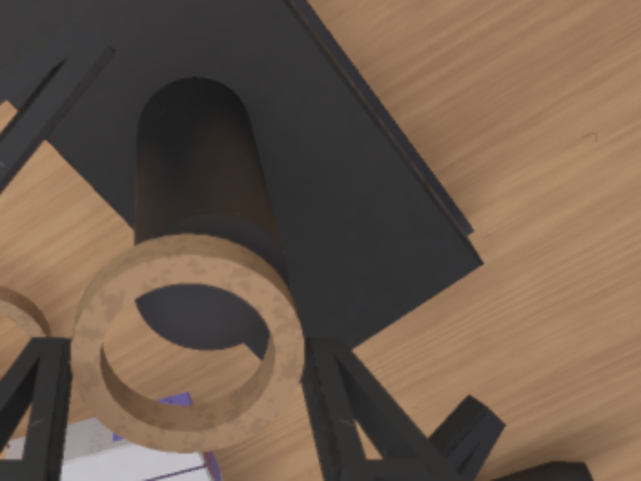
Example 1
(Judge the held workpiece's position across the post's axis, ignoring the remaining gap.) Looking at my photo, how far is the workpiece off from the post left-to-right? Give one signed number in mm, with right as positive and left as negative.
-3.9 mm
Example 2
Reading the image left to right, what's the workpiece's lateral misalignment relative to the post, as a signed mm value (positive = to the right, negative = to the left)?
-3.9 mm
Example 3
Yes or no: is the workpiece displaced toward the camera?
No
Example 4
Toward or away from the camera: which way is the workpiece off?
Away from the camera
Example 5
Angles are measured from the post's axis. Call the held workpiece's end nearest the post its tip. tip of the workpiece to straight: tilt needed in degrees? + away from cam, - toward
-2°
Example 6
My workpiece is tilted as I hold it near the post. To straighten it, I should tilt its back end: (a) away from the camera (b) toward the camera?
a
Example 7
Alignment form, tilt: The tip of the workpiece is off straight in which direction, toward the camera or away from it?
The tip is off straight by 2° away from the camera.
